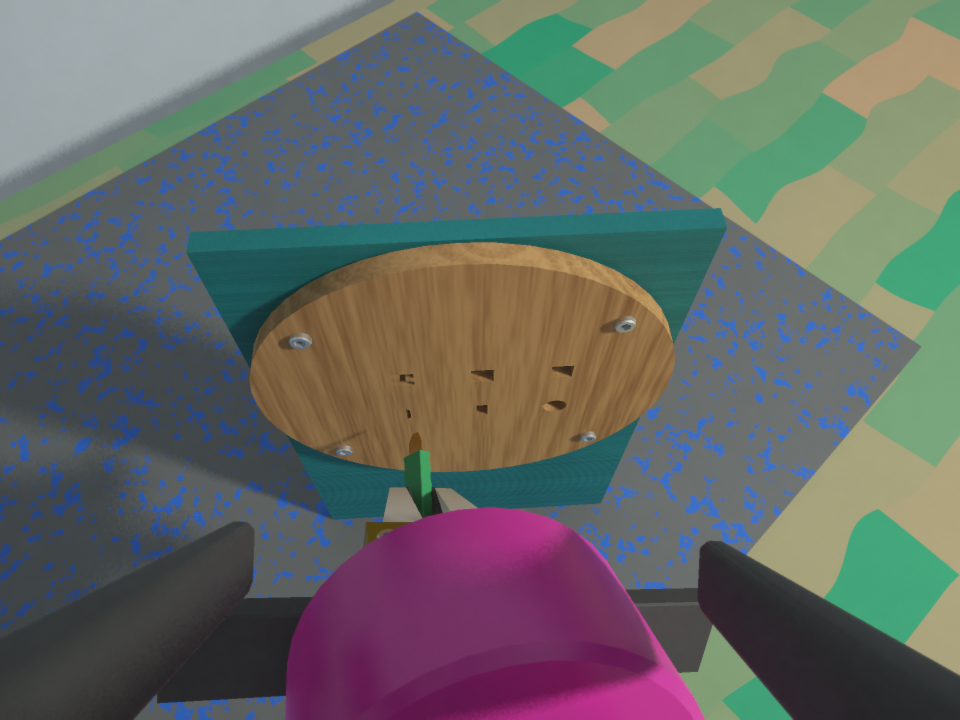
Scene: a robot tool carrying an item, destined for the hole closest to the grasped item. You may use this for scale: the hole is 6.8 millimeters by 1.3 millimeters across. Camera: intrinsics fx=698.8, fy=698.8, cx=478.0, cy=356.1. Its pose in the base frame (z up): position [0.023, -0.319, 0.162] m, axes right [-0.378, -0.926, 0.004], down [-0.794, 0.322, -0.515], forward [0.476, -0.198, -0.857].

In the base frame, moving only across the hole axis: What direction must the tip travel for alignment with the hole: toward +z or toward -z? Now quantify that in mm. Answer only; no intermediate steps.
-z, 2.4 mm
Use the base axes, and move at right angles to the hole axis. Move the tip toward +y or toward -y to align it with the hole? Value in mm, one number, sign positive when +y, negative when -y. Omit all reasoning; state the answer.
+2.1
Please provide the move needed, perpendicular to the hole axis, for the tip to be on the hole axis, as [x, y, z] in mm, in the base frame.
[0.7, 2.1, -2.4]
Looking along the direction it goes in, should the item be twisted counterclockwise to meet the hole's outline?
Yes.
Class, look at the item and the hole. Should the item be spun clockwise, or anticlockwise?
anticlockwise
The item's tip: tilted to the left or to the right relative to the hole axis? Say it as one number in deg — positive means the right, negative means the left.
-2
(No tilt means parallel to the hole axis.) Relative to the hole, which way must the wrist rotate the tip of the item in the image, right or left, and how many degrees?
Right, 2 degrees
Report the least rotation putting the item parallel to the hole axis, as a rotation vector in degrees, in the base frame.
[1, 4, -1]
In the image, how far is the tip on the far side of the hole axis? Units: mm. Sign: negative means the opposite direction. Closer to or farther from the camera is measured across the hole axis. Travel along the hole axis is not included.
-2.5
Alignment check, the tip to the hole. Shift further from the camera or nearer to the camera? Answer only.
Further
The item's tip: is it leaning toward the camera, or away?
toward
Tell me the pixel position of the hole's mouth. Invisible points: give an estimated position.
(408, 414)
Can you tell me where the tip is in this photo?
(415, 433)
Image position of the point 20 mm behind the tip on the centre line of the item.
(418, 495)
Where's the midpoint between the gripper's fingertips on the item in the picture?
(419, 494)
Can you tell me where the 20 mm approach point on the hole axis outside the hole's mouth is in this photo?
(409, 471)
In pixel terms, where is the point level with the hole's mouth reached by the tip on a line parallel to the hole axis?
(415, 410)
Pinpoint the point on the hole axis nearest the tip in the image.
(408, 437)
